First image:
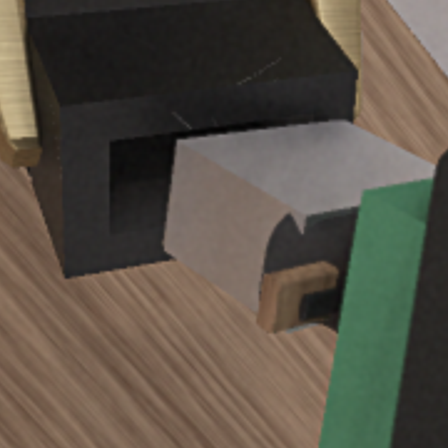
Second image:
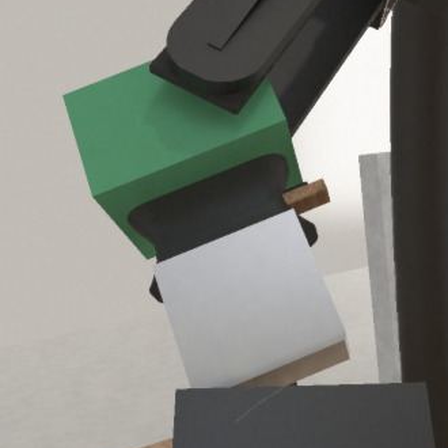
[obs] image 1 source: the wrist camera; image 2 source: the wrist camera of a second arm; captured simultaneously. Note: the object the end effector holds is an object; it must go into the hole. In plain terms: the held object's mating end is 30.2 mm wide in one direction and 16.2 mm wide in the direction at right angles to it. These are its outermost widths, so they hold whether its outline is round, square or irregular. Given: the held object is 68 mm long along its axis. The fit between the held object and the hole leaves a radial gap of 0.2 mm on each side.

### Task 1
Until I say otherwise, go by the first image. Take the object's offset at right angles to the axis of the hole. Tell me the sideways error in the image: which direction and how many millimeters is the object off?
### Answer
Right, 4.6 mm
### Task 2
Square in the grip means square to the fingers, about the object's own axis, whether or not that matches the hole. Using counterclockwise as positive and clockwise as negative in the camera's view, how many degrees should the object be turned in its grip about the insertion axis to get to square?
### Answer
+16.5°
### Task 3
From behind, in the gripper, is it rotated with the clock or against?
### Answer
with
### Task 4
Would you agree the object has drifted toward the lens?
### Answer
Yes
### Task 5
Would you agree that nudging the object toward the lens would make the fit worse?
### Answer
Yes
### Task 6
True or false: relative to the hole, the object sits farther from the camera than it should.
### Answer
False
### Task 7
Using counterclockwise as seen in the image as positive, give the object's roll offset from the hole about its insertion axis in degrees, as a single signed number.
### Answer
-11.0
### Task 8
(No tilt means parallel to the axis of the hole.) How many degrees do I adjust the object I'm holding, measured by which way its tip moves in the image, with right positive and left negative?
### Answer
20.4°
